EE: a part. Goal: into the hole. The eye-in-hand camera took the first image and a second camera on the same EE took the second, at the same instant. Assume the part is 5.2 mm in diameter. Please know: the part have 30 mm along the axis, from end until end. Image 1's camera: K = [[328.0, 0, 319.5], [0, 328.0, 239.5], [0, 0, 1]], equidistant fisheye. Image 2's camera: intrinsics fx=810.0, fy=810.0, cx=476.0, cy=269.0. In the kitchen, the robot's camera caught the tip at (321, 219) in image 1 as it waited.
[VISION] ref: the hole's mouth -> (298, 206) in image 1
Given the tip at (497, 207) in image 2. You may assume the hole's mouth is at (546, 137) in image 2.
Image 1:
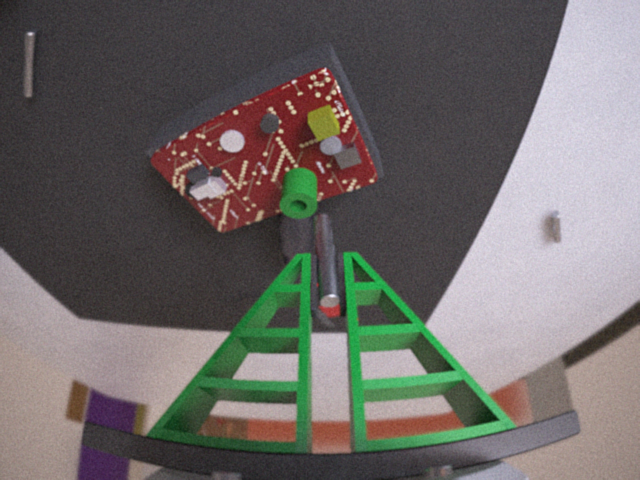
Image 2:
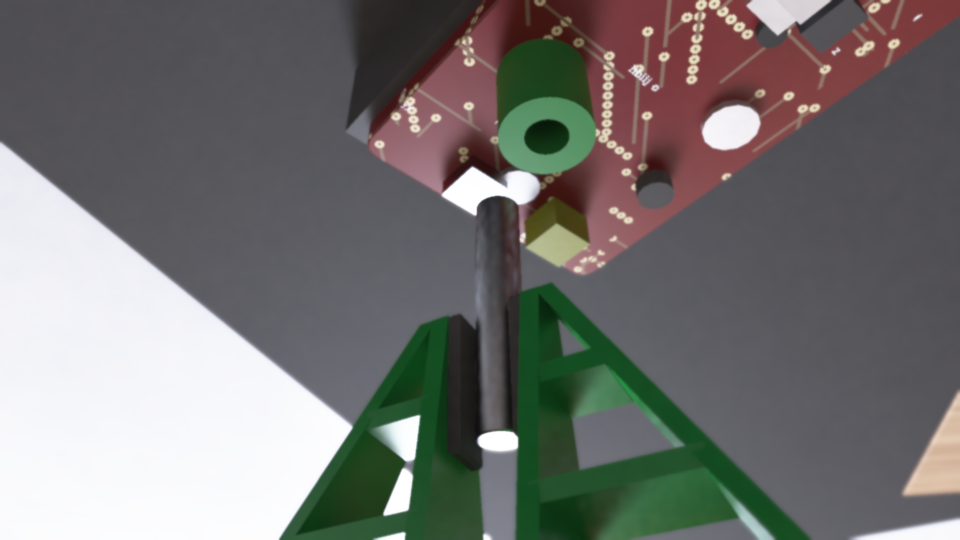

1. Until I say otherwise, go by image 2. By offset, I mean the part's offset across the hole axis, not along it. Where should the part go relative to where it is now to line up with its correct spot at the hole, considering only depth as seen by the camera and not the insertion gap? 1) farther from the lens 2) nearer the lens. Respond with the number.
2
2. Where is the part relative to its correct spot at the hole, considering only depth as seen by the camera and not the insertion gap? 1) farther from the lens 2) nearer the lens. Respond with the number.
1
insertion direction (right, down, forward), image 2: [0.00, -0.75, 0.66]
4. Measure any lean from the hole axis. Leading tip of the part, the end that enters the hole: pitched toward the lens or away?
Toward the lens
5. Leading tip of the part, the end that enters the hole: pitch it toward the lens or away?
Away
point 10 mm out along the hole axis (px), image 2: (551, 193)
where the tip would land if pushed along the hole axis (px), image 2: (496, 166)
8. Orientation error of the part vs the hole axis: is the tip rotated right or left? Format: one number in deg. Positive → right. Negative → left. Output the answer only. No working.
1
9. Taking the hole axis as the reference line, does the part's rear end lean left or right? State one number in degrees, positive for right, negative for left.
-1
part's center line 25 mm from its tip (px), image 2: (500, 397)
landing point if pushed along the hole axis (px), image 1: (321, 202)
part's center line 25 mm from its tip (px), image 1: (328, 286)
